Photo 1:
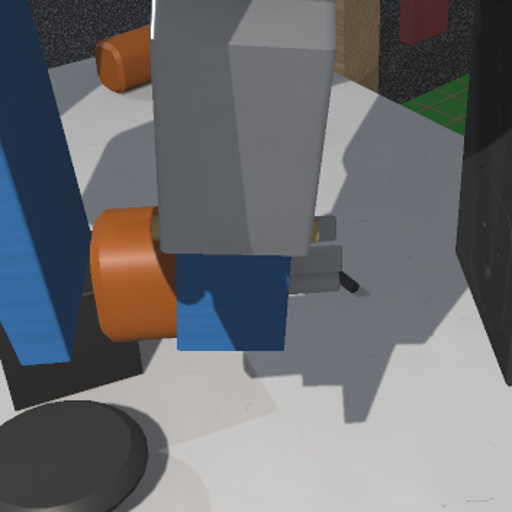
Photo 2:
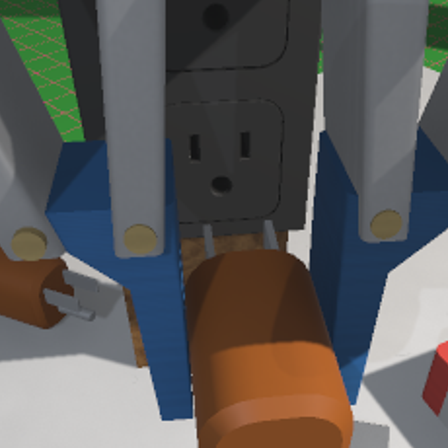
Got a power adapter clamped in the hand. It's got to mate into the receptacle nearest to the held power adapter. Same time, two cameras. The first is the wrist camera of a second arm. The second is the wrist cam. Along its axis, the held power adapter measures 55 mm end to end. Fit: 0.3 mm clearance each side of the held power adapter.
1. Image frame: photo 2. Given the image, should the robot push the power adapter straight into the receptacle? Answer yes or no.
Yes. It's lined up and straight, so slide it straight in.
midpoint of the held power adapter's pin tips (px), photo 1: (339, 260)
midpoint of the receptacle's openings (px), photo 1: (489, 251)
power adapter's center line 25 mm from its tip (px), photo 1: (231, 267)
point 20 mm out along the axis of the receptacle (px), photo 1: (407, 256)
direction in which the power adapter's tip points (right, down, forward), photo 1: [0.99, -0.06, 0.13]
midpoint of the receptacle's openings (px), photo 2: (220, 166)
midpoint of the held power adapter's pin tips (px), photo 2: (237, 253)
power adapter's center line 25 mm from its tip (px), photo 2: (252, 334)
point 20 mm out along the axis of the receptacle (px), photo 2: (228, 210)
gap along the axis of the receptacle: 36.4 mm
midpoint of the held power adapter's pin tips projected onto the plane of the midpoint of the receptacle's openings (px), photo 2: (221, 165)
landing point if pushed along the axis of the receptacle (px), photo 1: (489, 251)
